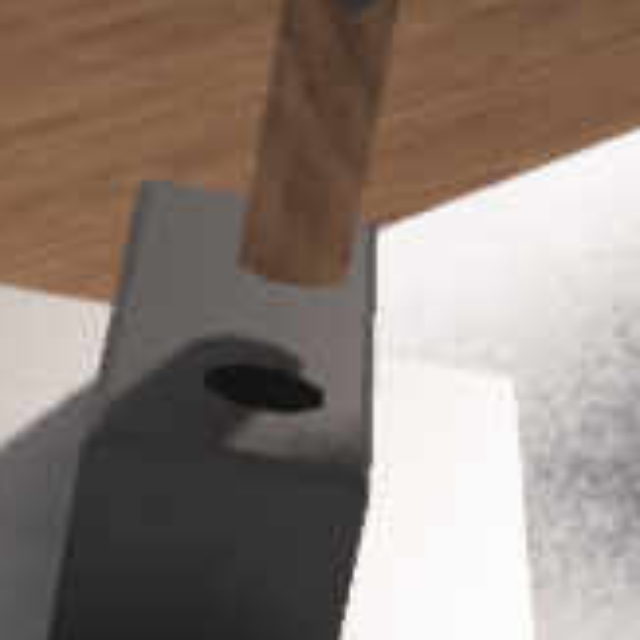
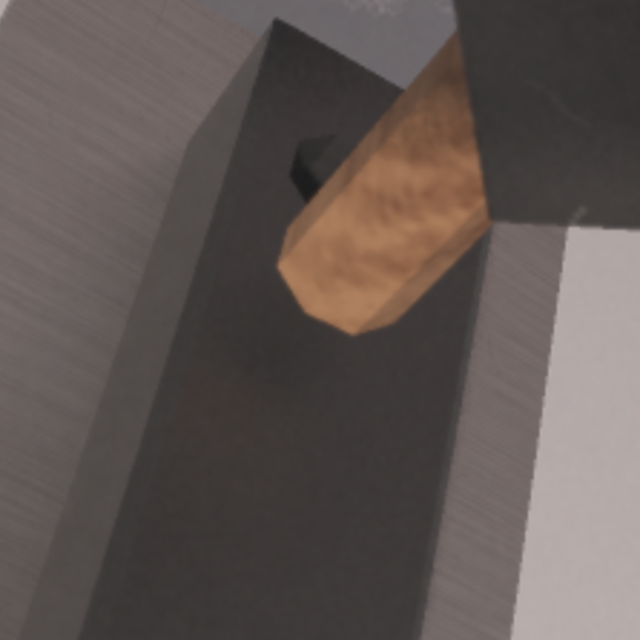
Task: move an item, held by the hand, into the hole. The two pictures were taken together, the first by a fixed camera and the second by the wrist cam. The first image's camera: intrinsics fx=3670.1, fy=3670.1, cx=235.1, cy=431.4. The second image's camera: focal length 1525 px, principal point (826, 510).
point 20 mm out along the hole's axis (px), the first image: (303, 189)
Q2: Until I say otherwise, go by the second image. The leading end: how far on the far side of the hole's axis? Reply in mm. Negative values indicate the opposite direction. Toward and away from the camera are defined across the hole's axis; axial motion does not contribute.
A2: -16
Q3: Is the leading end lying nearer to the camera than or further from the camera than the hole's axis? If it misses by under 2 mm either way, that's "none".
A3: nearer
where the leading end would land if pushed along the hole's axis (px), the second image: (306, 314)
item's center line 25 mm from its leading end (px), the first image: (337, 21)
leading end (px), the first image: (292, 266)
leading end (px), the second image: (341, 276)
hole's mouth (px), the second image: (349, 187)
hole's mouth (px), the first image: (264, 388)
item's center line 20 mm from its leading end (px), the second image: (460, 147)
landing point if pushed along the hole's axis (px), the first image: (279, 329)
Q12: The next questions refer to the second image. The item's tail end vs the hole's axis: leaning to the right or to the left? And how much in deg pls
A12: right, 1 degree
